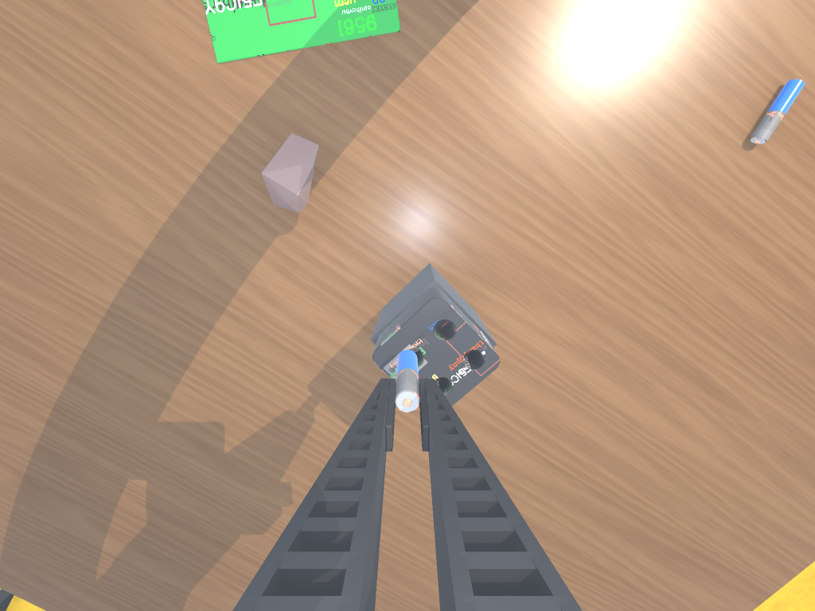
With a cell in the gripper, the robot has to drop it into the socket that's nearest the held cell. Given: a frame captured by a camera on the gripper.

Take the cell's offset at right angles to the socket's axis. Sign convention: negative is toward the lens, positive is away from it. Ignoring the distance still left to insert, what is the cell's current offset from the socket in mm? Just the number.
-4

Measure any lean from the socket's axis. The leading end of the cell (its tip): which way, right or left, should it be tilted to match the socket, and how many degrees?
Right, 2°

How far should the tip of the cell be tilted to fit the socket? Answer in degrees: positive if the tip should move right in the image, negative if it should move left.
+2°

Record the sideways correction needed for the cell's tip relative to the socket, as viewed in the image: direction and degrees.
Right, 2°

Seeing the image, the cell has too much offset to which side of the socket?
The left

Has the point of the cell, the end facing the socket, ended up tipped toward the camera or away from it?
Toward the camera

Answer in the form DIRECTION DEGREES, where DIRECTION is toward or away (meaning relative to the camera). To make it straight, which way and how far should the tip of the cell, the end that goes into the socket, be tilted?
away 2

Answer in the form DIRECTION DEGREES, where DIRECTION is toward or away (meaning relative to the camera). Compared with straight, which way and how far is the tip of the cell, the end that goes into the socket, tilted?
toward 2
